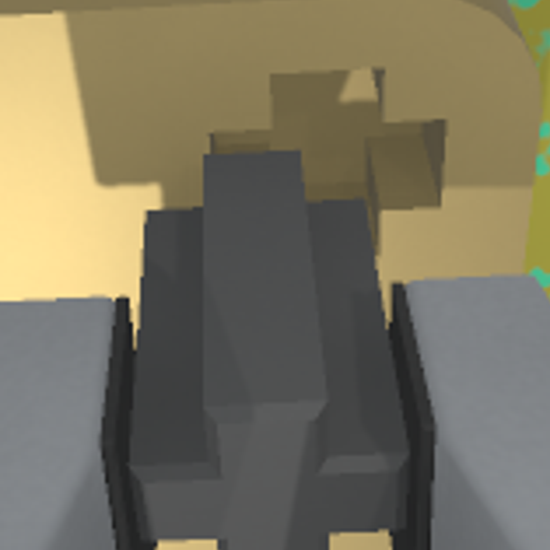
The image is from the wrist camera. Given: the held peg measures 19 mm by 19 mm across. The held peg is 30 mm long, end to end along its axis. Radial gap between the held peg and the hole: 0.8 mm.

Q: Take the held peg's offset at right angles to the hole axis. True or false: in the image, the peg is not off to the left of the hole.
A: False

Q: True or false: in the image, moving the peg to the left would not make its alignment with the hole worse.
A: False

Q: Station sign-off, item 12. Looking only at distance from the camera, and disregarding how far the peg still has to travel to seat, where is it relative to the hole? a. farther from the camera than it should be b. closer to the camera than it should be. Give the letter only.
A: a

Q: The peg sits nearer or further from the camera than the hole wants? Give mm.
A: Further, 4 mm.

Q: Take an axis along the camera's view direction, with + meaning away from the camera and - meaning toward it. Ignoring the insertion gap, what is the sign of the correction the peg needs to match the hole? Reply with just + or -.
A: -
